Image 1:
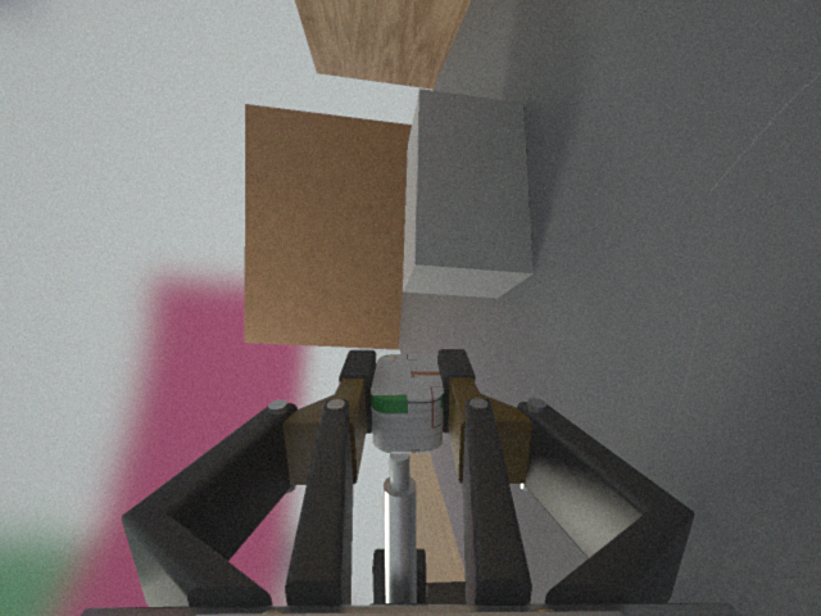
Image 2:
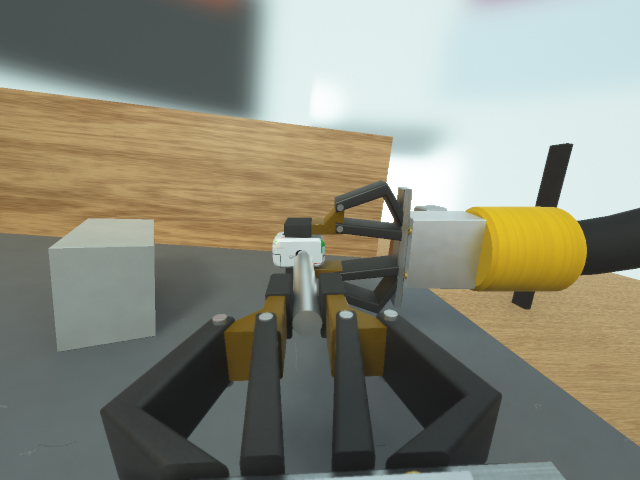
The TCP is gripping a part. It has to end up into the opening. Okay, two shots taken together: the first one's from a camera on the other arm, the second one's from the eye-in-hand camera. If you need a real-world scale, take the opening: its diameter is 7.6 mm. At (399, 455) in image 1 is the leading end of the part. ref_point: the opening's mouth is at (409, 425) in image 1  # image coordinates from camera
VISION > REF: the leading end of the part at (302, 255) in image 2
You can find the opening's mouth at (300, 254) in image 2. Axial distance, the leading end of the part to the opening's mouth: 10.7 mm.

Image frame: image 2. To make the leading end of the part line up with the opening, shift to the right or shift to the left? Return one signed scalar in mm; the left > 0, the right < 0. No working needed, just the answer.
2
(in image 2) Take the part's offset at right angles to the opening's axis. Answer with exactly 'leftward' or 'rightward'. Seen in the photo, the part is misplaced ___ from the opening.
rightward
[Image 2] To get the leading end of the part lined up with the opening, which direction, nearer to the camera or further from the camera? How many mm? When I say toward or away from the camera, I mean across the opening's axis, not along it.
Further, 4 mm
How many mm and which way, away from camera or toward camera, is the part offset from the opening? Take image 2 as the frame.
4 mm toward the camera.
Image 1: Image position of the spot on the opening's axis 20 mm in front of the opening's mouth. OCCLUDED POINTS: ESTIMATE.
(409, 474)
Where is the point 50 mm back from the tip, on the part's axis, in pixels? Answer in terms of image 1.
(400, 570)
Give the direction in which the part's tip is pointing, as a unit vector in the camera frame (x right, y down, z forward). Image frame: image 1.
[-0.01, -0.98, -0.20]
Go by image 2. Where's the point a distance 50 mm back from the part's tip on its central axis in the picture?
(305, 289)
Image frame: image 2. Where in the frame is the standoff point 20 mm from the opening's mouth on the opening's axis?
(300, 265)
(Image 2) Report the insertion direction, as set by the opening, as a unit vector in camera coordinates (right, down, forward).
[-0.06, -0.28, 0.96]
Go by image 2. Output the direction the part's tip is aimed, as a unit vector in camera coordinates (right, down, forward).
[-0.07, -0.28, 0.96]
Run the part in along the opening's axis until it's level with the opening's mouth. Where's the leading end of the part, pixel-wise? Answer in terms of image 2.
(302, 250)
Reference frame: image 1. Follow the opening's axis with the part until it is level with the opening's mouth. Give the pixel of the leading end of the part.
(399, 428)
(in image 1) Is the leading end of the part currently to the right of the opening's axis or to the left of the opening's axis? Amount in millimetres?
Left, 4 mm
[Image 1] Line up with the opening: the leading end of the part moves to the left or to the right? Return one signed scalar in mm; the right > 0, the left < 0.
4
